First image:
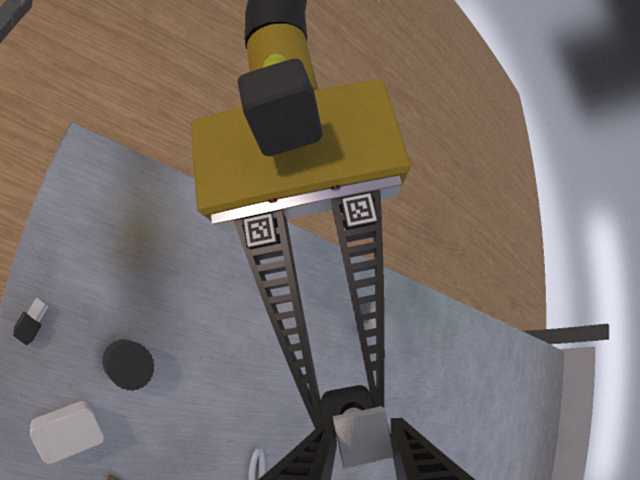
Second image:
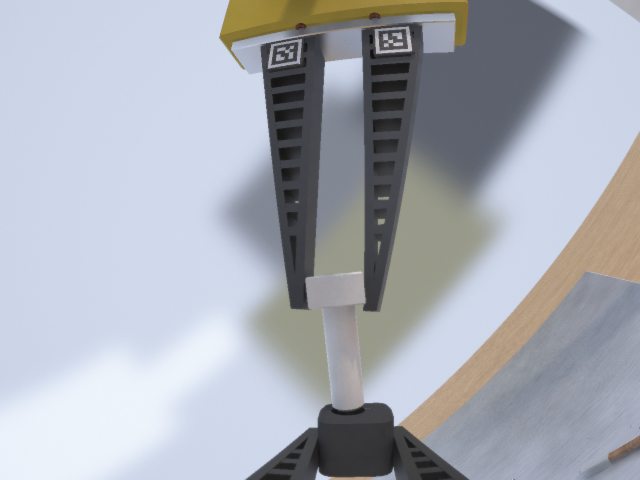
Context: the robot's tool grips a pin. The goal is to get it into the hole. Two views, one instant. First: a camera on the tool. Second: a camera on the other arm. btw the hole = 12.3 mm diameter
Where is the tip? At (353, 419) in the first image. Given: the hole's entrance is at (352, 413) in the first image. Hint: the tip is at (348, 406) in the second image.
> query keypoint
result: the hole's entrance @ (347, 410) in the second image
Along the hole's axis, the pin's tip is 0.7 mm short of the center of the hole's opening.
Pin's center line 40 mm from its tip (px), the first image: (361, 434)
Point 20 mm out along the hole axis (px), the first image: (353, 424)
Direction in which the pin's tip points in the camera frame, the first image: [0.01, 0.33, 0.94]
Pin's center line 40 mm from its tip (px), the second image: (337, 300)
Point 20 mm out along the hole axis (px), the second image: (347, 357)
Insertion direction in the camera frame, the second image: [0.02, 0.99, -0.17]
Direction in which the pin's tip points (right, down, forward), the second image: [0.10, 0.99, -0.09]
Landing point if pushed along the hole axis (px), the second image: (348, 408)
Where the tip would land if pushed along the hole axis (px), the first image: (353, 418)
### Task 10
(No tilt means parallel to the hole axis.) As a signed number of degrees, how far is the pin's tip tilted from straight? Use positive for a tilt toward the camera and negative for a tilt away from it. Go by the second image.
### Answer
-5°
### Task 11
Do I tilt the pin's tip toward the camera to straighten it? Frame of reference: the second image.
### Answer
Yes.
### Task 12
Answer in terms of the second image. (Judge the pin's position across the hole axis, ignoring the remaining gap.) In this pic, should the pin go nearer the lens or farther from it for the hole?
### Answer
Nearer
